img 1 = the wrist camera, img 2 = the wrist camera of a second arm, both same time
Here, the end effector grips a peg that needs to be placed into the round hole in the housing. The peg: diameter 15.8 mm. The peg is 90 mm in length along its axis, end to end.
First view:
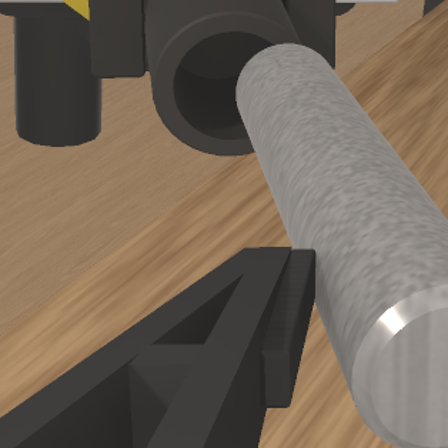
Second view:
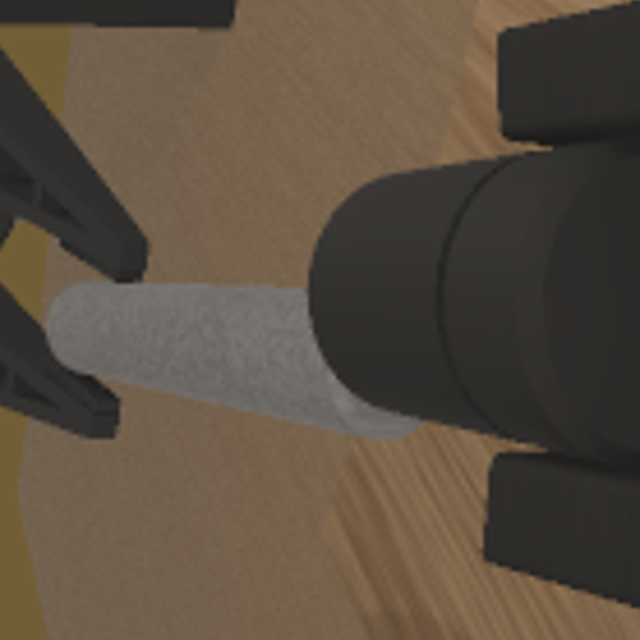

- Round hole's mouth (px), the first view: (233, 86)
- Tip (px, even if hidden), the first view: (285, 90)
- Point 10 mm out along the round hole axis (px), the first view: (241, 112)
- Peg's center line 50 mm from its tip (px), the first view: (350, 204)
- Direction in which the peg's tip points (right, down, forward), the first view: [-0.30, -0.31, 0.90]
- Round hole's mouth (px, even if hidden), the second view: (414, 293)
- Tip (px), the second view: (396, 367)
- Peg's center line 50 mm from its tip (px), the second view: (190, 340)
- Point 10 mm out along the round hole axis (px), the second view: (371, 291)
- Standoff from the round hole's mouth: 2.8 mm
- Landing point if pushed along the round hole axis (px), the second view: (408, 369)
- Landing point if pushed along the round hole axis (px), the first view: (283, 83)
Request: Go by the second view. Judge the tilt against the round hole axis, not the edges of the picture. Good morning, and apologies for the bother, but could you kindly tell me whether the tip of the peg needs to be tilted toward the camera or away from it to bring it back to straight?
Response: Toward
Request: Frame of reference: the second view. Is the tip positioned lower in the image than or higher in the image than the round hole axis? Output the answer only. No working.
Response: Lower
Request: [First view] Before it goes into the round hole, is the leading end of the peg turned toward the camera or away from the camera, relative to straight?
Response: away
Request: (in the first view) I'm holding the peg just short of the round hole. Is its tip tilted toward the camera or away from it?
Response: Away from the camera.
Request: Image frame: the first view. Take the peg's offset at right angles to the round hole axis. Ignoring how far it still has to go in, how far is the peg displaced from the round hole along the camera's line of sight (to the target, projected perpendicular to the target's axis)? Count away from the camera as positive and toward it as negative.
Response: +2.1 mm
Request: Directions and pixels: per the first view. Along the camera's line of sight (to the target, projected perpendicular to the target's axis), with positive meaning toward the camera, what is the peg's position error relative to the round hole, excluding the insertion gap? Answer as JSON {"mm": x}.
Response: {"mm": -2.1}
